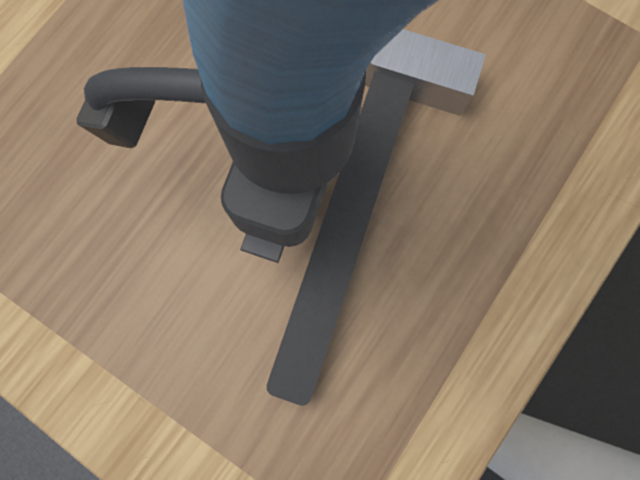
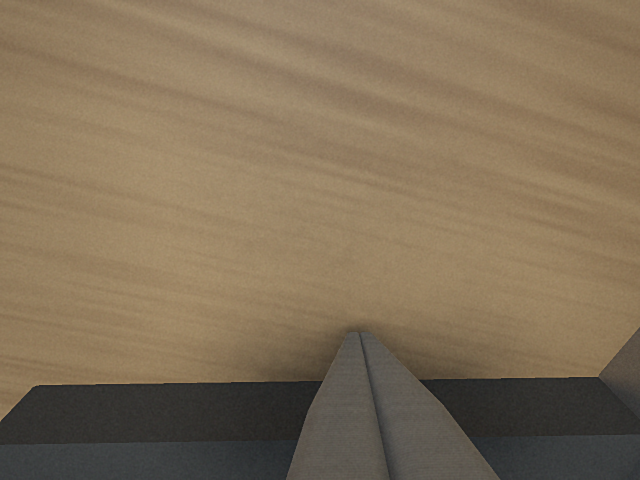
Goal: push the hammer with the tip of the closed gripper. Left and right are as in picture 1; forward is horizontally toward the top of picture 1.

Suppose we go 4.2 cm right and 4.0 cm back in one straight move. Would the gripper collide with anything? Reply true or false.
true
